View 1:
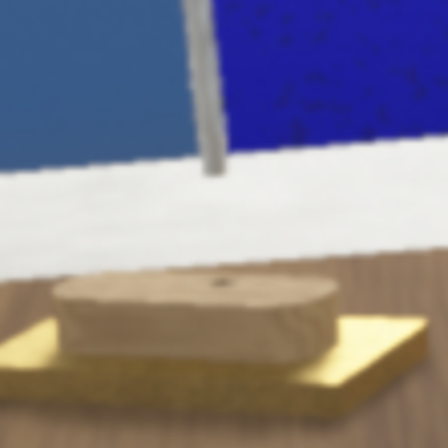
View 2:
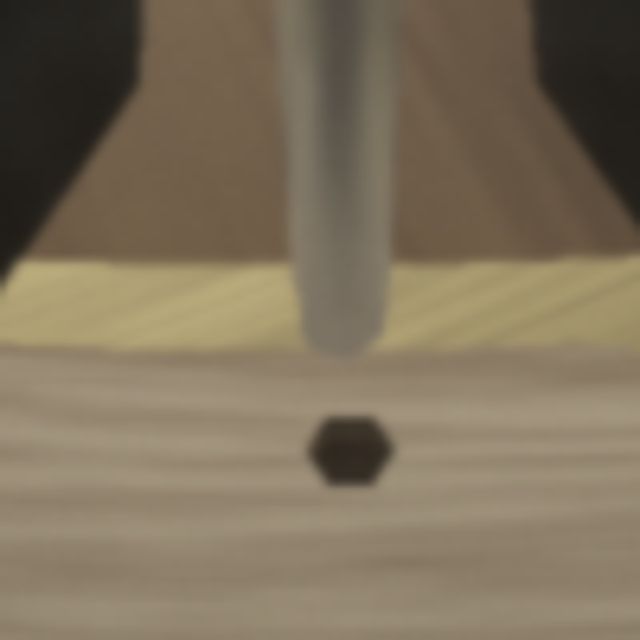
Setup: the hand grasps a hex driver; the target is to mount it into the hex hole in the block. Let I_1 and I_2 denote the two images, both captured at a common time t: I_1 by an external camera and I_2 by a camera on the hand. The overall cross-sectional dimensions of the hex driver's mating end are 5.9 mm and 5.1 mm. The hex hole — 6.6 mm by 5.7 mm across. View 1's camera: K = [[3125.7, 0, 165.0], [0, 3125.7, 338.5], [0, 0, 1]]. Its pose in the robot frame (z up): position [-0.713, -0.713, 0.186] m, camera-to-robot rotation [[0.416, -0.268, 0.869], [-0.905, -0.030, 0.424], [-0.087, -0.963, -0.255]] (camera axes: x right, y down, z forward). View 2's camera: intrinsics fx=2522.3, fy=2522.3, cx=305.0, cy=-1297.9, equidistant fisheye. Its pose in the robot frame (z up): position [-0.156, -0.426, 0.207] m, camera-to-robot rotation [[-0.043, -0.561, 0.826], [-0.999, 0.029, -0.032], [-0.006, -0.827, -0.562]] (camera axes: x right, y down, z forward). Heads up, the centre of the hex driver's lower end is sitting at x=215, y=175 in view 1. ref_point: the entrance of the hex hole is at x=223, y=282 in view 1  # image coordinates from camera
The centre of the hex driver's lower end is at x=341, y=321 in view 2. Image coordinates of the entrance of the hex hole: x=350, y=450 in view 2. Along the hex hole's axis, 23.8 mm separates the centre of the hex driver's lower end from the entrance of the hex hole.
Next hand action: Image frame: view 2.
Roll the hex driver 23° counterclockwise, as seen from its tail end. Shift the hex driver 0.0008 m right and 0.0023 m to the near side. Then push it straight in.

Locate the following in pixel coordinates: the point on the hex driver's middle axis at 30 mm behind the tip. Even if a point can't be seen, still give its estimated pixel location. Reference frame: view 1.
x=201, y=42

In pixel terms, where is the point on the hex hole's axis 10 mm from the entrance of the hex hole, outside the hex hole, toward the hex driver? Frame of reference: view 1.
x=219, y=239

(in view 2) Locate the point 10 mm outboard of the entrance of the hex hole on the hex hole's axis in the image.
x=351, y=412

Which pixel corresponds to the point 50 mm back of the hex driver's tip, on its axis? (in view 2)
x=338, y=24

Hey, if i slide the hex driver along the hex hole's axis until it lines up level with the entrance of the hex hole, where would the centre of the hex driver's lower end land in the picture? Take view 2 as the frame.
x=339, y=421

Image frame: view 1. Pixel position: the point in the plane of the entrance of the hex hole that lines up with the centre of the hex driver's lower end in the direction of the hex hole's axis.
x=224, y=280
